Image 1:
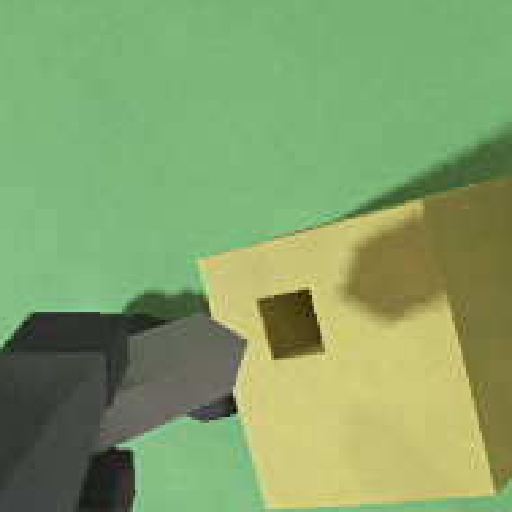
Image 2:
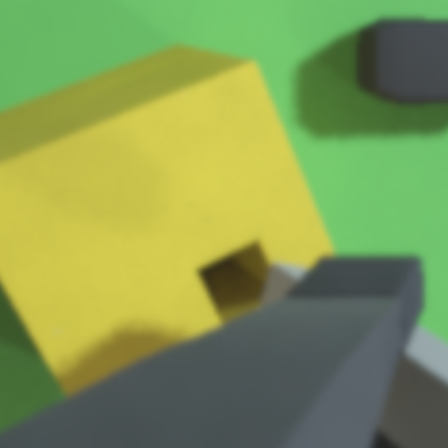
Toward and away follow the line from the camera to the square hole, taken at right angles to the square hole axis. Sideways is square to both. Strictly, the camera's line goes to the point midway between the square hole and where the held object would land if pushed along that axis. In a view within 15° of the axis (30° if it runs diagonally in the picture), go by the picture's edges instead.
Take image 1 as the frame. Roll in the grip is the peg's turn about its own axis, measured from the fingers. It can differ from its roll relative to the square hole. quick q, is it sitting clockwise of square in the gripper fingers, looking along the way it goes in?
yes
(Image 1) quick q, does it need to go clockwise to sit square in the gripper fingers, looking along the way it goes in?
no
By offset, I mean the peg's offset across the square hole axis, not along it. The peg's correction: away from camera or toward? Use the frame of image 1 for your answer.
Toward the camera.
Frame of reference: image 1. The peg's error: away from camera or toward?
Away from the camera.
